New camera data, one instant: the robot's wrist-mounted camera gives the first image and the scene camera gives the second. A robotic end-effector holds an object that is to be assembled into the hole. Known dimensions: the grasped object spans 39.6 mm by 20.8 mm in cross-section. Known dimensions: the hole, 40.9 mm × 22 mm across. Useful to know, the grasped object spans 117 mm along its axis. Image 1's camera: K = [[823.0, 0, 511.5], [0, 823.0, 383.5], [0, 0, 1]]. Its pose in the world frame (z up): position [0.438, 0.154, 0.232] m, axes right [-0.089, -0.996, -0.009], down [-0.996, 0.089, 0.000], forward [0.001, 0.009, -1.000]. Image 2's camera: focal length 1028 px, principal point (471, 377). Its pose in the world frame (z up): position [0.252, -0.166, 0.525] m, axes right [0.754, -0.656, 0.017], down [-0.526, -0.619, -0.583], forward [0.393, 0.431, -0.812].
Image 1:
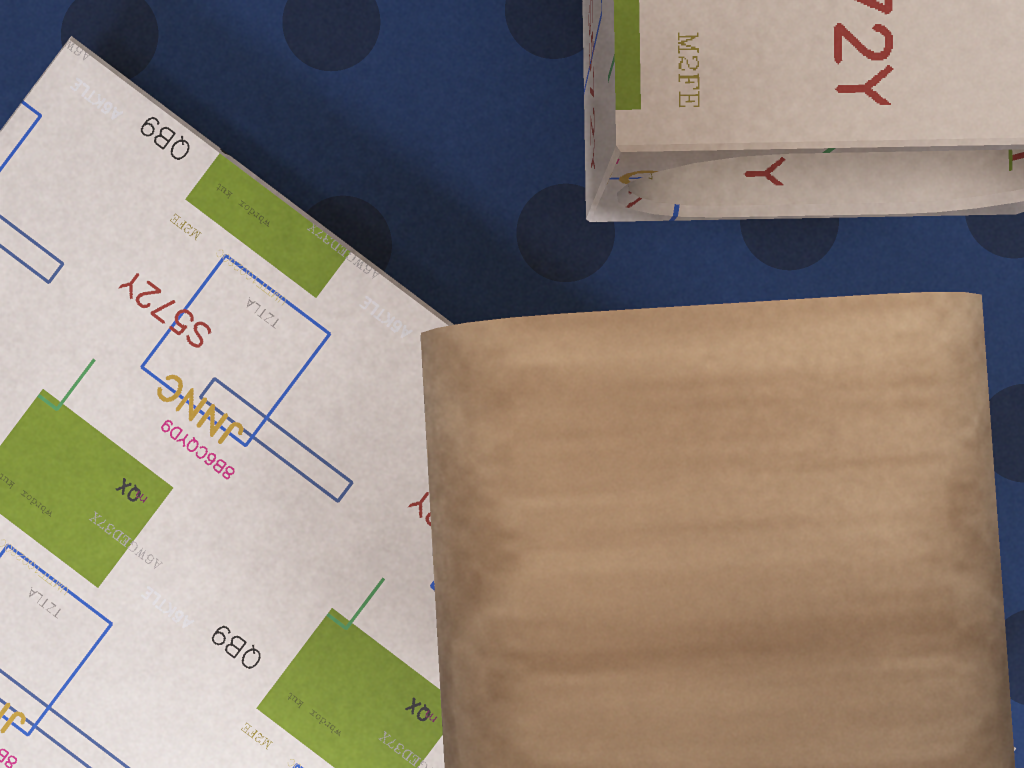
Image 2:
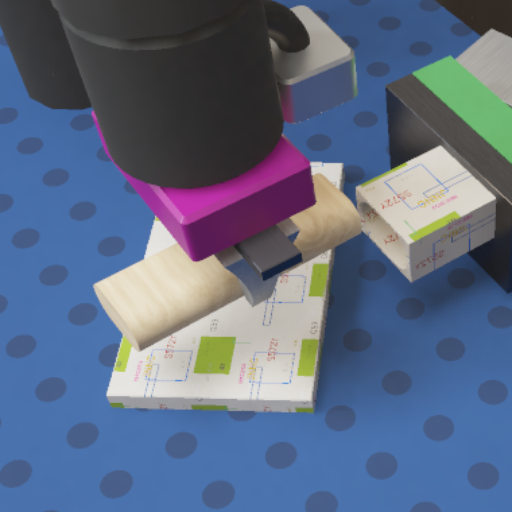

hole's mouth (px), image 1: (853, 188)
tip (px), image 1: (689, 320)
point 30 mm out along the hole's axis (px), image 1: (858, 518)
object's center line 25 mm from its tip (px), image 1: (710, 663)
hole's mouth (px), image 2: (382, 235)
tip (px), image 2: (338, 203)
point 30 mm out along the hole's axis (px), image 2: (330, 262)
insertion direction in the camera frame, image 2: [0.80, -0.48, 0.36]
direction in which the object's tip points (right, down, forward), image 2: [0.77, -0.49, 0.40]
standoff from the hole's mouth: 12.8 mm
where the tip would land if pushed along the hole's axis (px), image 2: (360, 192)
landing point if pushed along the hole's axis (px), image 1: (686, 146)
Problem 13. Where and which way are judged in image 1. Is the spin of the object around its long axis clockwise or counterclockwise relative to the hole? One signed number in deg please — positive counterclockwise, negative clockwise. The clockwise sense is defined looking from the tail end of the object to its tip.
1
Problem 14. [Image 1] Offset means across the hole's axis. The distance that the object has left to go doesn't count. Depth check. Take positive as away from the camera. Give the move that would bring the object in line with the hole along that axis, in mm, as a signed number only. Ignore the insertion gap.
+19.4
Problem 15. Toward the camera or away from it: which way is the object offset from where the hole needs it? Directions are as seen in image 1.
Toward
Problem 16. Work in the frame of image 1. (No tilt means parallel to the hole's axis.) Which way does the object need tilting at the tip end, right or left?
Right
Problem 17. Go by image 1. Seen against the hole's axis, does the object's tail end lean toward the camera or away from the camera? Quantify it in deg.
0°
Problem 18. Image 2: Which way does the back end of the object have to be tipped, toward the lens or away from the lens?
Away from the lens
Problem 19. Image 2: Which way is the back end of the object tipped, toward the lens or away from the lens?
Toward the lens
